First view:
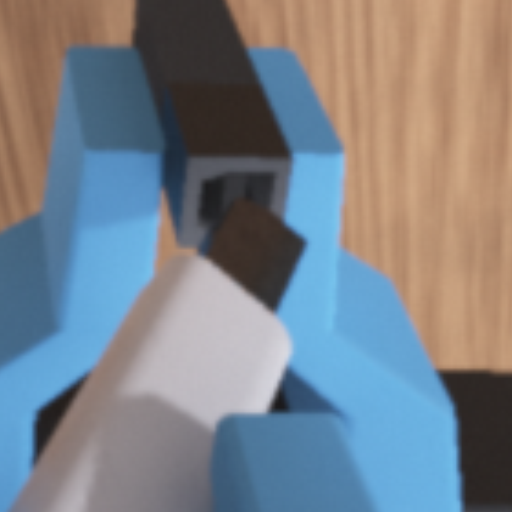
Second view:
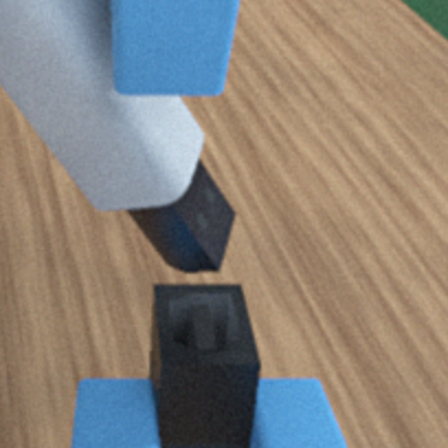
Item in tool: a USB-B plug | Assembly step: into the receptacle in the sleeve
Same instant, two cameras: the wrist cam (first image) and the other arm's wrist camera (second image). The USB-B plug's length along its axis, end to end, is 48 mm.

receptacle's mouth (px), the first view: (235, 203)
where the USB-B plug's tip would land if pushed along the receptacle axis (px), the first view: (235, 179)
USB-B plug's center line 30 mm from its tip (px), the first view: (133, 475)
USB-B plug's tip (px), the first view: (255, 236)
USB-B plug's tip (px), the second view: (201, 245)
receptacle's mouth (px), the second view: (203, 321)
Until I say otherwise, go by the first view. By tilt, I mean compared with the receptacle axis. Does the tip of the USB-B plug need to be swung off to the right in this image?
No.
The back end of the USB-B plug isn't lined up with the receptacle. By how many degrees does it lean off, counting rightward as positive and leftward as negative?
-29°
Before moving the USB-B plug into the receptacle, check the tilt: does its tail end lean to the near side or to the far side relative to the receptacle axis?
near side
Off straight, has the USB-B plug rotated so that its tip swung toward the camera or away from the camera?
Away from the camera
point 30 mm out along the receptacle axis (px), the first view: (321, 457)
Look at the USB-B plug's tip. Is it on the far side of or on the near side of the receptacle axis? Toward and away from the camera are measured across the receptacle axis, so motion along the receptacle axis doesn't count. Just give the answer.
near side
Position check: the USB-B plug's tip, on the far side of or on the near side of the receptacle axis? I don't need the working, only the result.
near side
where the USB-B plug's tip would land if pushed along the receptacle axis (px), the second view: (197, 300)
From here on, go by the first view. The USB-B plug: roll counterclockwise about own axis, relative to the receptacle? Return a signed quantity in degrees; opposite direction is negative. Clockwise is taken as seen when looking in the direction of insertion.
-25
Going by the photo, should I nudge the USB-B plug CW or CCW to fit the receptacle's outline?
Nudge it 25° CCW.
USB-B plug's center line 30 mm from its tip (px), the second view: (60, 46)
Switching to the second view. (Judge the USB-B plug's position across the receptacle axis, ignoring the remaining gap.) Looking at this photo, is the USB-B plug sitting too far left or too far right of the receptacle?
It's sitting too far left.
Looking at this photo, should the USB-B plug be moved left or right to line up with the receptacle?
It should be moved right.
